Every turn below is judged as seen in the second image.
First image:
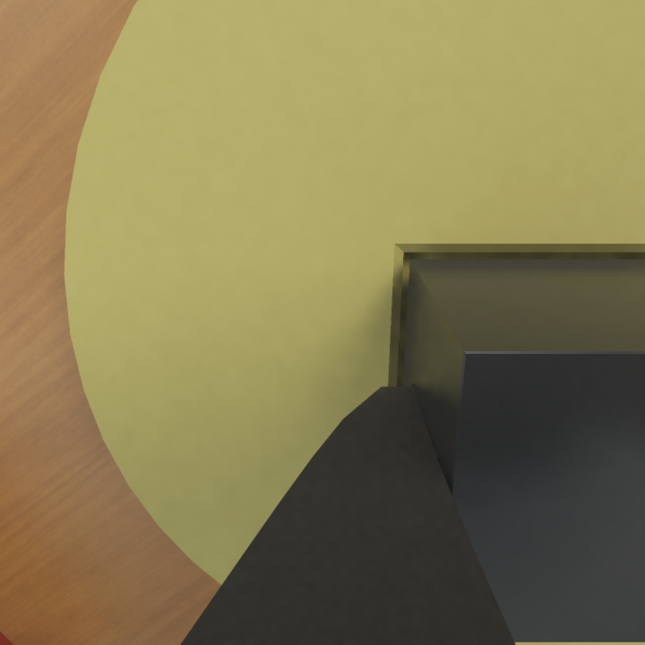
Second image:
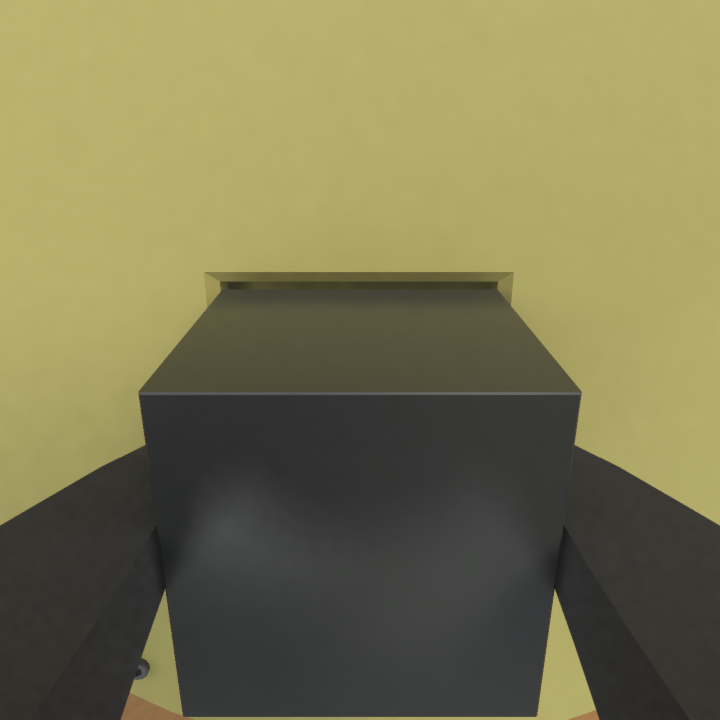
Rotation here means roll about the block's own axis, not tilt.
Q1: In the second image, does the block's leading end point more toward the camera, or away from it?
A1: away
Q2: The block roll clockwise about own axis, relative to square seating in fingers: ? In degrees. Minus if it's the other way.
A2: 0
